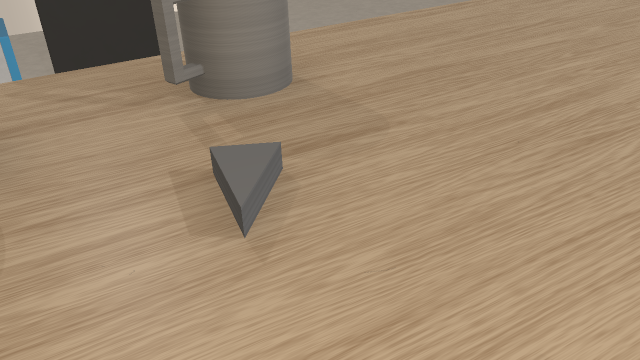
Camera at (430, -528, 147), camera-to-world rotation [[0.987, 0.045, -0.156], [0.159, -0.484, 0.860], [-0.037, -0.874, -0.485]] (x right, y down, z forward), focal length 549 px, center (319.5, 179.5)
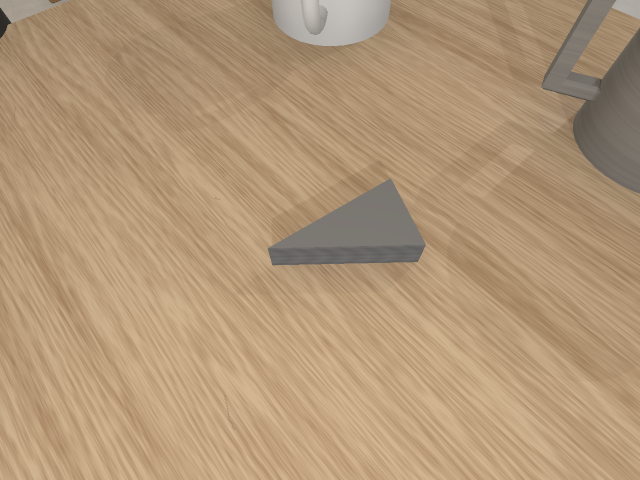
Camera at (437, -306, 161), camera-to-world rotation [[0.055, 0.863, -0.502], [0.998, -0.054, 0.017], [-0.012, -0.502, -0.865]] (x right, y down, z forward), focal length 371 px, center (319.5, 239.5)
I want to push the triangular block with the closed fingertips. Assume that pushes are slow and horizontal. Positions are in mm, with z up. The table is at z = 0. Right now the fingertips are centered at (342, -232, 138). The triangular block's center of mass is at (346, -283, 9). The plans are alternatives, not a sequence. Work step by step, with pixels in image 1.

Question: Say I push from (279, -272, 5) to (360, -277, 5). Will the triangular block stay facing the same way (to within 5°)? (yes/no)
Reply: Center of mass: (245, 176)
Path: (139, 168) to (274, 178)
Looking along the push, its line passes 6 mm left of the center of mass.
Pushing on the left turns it clockwise.
Answer: no

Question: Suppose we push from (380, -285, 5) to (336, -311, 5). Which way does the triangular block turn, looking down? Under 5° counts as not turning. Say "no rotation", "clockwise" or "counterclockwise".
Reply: Center of mass: (245, 176)
Path: (309, 187) to (212, 209)
Looking along the push, its line passes 20 mm left of the center of mass.
Pushing on the left turns it clockwise.
Answer: clockwise

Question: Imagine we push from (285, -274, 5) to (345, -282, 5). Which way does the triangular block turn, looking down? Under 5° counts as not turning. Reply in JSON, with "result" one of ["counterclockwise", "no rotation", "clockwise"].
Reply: Center of mass: (245, 176)
Path: (147, 169) to (245, 181)
The line of the push goes through the center of mass.
The fingertip meets that side 39° from head-on, so it slides along it, and the force ends up left of the center of mass.
That turns it clockwise.
Answer: {"result": "clockwise"}
